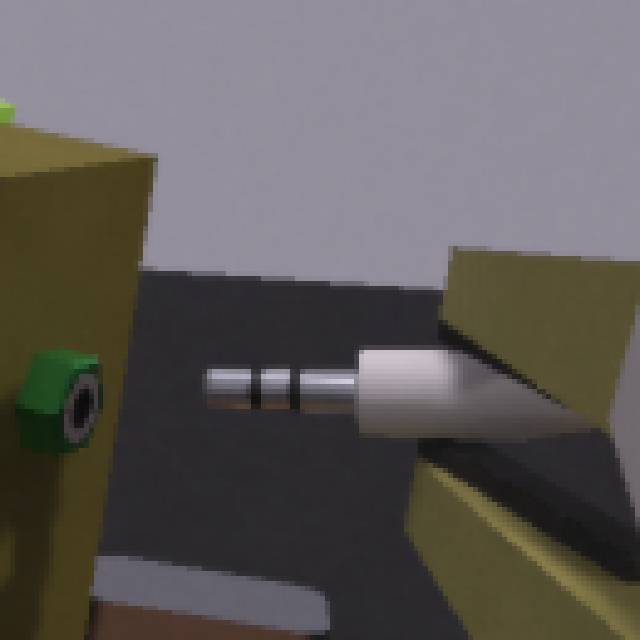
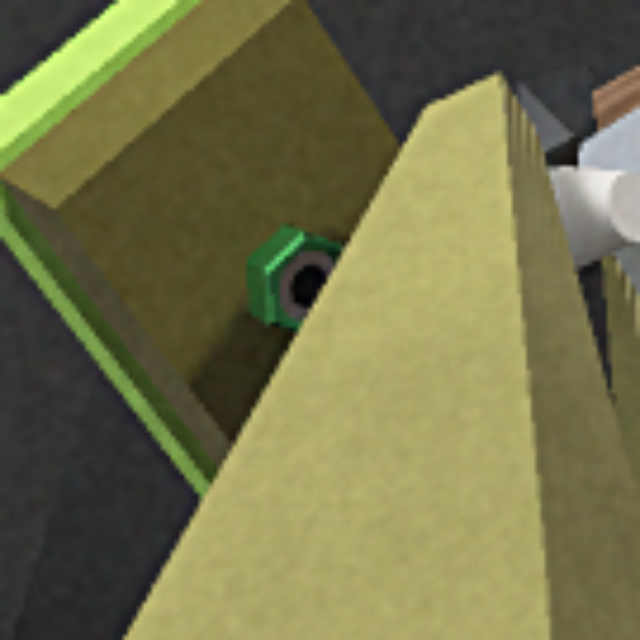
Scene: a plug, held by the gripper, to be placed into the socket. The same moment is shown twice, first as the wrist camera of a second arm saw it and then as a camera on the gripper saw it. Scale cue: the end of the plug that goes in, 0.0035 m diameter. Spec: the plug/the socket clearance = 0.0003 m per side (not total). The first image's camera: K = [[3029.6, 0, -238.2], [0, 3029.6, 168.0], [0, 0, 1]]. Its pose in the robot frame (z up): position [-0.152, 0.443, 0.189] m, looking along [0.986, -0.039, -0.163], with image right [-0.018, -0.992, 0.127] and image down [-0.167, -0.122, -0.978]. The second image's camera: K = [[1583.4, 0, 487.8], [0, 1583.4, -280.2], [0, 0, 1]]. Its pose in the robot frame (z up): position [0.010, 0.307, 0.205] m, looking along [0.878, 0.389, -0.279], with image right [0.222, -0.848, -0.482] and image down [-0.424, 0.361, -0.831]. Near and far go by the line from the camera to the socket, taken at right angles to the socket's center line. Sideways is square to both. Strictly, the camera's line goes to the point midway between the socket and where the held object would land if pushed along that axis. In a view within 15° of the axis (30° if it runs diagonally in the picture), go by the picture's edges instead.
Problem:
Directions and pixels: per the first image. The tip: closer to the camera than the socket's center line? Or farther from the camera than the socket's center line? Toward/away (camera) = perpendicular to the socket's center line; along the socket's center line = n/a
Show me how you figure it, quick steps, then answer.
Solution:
The first image: tip at (206, 387), socket at (81, 408)
The second image: tip at (370, 250), socket at (309, 285)
Let g be the gap along the axis, d the offset away from the first image's camera, and s the offset downward in the first image
s ≈ -4.7 mm
In the first image it looks 10.4 mm out along the axis: 0.9 g + 0.43 d = 10.4
In the second image it looks -5.1 mm across the axis (down is positive): -0.8 d + 0.6 s = -5.1
Solving: g = 10.2 mm, d = 2.8 mm
Answer: Farther
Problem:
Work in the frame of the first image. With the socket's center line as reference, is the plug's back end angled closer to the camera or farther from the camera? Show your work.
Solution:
If it were straight, the plug would be seen about 67° from end-on
It's seen about 80° from end-on
Its back end leans 80 - 67 = 13° farther from the camera, so its tip points closer to the camera
Answer: Farther
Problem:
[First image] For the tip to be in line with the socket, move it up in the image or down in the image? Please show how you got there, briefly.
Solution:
Tip at (206, 387), socket at (81, 408)
Gap along the axis ≈ 10.2 mm
Pushed straight in, it lands at (106, 361)
Its miss has a component of 51.6 px up in the image
Scale that way ≈ 10.89 px/mm
Offset = 51.6 / 10.89 = 4.7 mm
Answer: Down
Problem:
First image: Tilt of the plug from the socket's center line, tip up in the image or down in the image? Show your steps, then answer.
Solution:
Tip at (206, 387)
20 mm back along its center line: (431, 394)
If it were straight, that would be at (413, 440)
The difference has a component of 50.4 px up in the image
At about 11.4 px/mm, that's 50.4 / 11.4 = 4.4 mm
Its back end leans asin(4.4 / 20) = 13° that way, so its tip points down in the image
Answer: Down
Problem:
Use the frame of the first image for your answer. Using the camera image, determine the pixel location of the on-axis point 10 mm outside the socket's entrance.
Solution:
(179, 434)
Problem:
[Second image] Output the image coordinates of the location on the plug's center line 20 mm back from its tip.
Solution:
(512, 226)
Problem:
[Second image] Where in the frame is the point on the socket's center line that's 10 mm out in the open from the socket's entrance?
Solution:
(361, 312)
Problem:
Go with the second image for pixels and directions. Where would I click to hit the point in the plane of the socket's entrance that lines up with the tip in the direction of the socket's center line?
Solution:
(316, 227)
